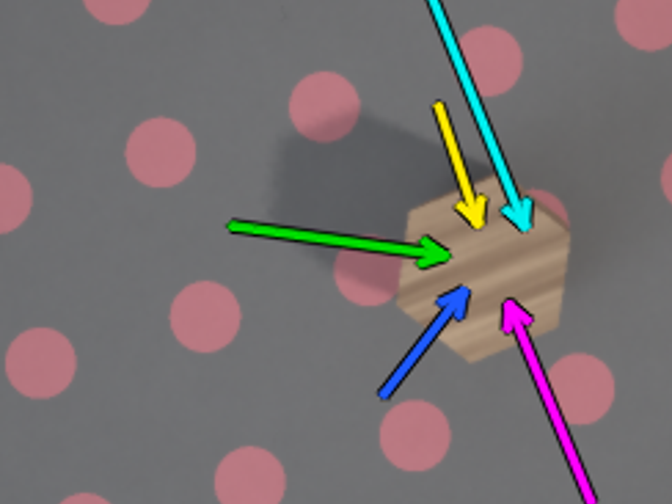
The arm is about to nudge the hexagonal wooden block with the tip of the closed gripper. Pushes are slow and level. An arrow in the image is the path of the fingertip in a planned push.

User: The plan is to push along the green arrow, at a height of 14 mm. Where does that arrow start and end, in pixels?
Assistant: From [232, 226] to [444, 255]

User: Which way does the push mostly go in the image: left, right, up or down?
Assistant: right

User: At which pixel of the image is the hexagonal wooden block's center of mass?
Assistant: [487, 259]

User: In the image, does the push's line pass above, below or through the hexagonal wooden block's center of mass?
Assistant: Through it

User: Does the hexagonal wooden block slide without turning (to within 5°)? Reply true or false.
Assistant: true
